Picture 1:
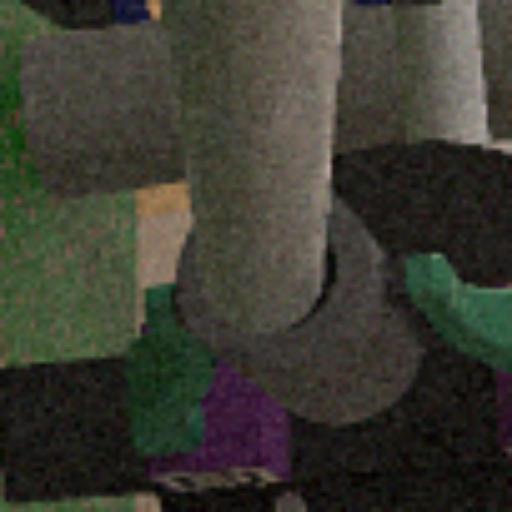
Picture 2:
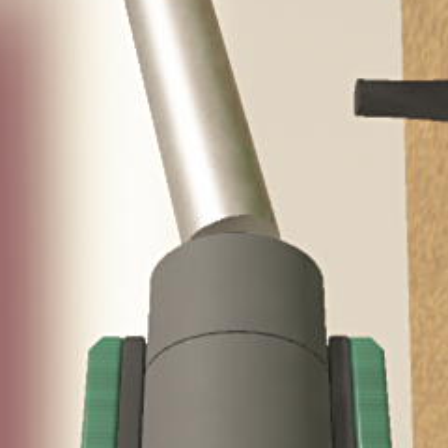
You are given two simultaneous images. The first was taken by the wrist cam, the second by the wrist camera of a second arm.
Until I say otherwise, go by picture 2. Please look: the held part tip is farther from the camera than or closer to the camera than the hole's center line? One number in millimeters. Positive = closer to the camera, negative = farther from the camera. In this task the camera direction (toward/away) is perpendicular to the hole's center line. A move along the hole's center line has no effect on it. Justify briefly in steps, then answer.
Picture 2: tip at [232, 247], hole at [237, 287]
Picture 1: tip at [262, 274], hole at [271, 272]
Let g be the gap along the axis, d the offset away from picture 2's camera, and s the offset to the right in picture 2
s ≈ -0.6 mm
In picture 2 it looks 5.0 mm out along the axis: 0.82 g - 0.58 d = 5.0
In picture 1 it looks -0.8 mm across the axis (right is positive): -0.65 d - 0.76 s = -0.8
Solving: g = 7.5 mm, d = 1.9 mm
Answer: -1.9
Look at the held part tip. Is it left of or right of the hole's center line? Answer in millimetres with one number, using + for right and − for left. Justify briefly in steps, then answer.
Tip at [232, 247], hole at [237, 287]
Gap along the axis ≈ 7.5 mm
Pushed straight in, it lands at [232, 296]
Its miss has a component of 4.6 px left
Scale that way ≈ 8.23 px/mm
Offset = 4.6 / 8.23 = 0.6 mm
Answer: -0.6
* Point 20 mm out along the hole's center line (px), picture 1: [228, 229]
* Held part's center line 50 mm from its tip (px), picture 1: [256, 129]
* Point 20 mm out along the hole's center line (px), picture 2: [236, 161]
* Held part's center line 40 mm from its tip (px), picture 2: [174, 26]
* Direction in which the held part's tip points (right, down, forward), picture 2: [0.23, 0.86, -0.46]
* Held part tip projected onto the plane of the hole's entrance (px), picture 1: [277, 289]
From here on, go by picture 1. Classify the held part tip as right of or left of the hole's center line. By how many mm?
Right, 0.6 mm
